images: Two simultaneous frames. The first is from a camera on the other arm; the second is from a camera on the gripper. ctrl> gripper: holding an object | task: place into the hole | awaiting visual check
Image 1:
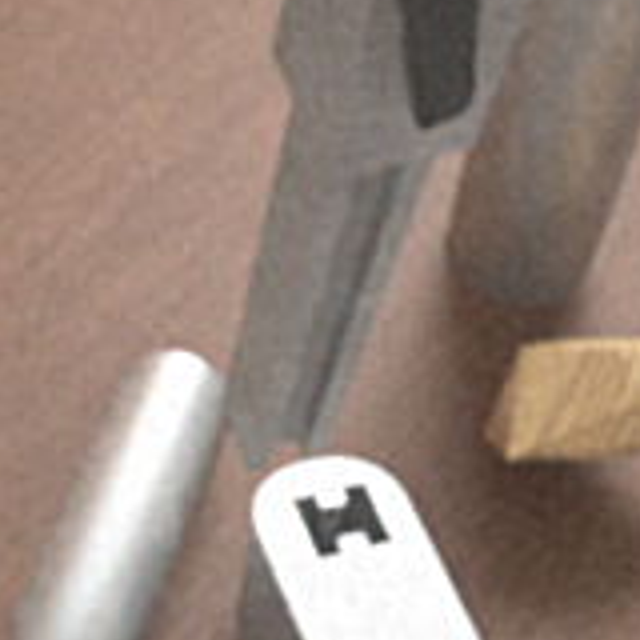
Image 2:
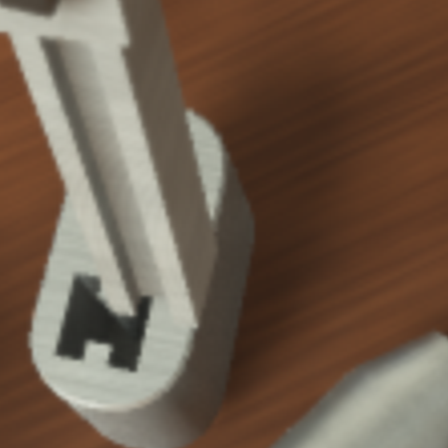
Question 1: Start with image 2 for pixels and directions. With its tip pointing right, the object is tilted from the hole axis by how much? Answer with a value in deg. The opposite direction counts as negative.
-3
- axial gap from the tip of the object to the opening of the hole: 26.0 mm
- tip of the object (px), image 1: (272, 428)
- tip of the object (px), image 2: (165, 280)
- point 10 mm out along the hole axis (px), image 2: (88, 301)
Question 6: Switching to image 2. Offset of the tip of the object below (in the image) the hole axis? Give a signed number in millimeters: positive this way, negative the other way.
3.2
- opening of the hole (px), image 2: (105, 321)
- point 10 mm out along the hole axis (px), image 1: (351, 477)
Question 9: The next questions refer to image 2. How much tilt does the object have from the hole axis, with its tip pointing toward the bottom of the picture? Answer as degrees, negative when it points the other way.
10
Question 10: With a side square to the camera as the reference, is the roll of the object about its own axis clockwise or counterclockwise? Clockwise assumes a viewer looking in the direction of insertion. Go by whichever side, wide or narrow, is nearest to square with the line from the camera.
clockwise
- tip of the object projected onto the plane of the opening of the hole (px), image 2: (200, 335)
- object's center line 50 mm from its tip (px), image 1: (347, 180)
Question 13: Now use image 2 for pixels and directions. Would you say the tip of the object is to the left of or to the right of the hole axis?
right
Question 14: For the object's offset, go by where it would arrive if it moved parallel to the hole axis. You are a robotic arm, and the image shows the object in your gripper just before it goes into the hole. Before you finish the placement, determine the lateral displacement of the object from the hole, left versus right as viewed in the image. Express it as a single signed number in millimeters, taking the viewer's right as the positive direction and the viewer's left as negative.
+14.5 mm
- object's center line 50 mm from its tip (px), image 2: (96, 47)
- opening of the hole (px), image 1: (341, 520)
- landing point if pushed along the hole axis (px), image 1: (253, 544)
